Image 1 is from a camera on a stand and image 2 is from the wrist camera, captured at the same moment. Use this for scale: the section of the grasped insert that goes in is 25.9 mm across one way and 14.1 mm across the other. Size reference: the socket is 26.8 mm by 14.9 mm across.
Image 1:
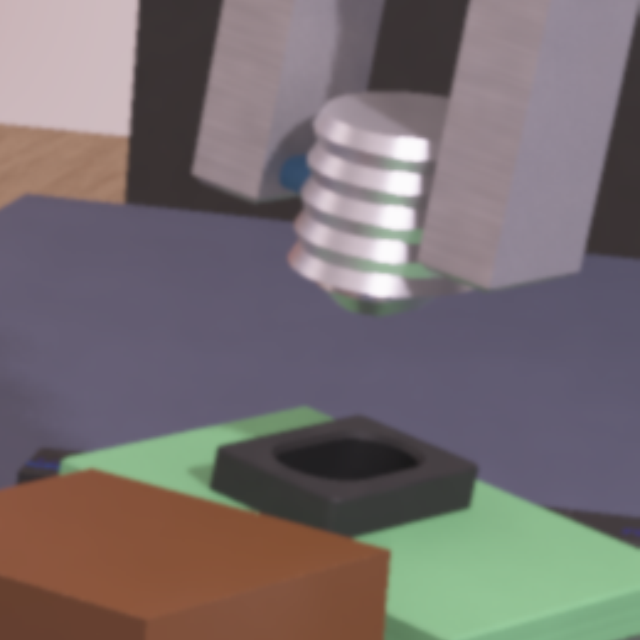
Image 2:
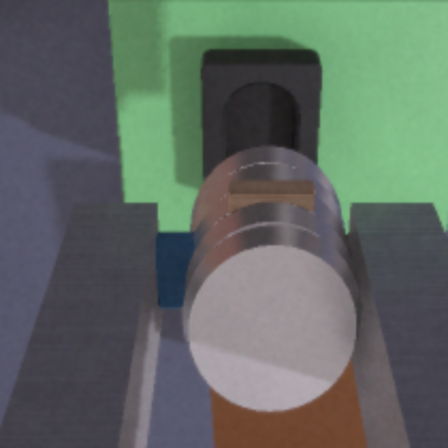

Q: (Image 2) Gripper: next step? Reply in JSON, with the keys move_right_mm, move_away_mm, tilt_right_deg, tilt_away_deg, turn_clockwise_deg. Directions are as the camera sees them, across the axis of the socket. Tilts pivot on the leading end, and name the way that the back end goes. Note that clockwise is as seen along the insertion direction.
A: {"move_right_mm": 0.0, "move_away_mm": 0.0, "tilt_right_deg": 0, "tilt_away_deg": 0, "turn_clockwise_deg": 0}
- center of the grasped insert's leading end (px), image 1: (379, 304)
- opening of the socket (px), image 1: (348, 455)
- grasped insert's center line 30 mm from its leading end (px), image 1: (416, 120)
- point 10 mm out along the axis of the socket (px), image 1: (360, 396)
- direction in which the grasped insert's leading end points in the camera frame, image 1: [-0.11, 0.93, 0.35]
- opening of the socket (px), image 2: (260, 141)
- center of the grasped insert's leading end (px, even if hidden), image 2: (264, 211)
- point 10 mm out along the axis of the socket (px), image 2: (262, 166)
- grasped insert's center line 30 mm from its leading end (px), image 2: (272, 330)
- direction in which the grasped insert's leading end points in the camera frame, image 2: [0.00, -0.44, 0.90]
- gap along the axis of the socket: 25.5 mm
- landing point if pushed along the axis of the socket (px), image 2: (260, 141)
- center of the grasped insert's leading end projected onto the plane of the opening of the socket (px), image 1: (348, 455)

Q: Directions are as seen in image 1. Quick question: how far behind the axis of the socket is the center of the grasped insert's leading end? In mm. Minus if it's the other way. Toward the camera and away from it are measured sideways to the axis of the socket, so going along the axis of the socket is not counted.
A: 0.0

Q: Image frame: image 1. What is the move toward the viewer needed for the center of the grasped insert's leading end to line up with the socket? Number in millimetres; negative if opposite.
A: 0.0
